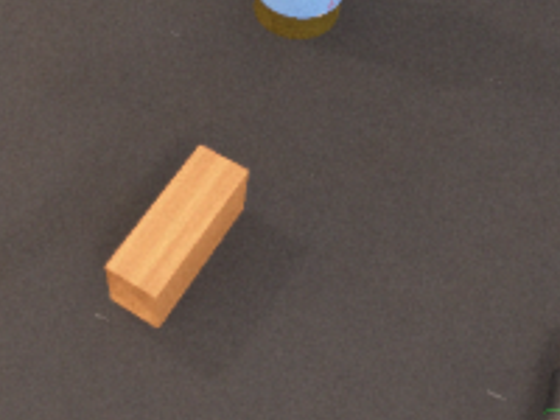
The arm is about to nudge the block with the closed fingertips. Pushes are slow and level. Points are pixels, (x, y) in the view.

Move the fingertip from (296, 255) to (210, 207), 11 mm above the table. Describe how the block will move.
It slides, and turns counterclockwise by about 20° (seen from above).
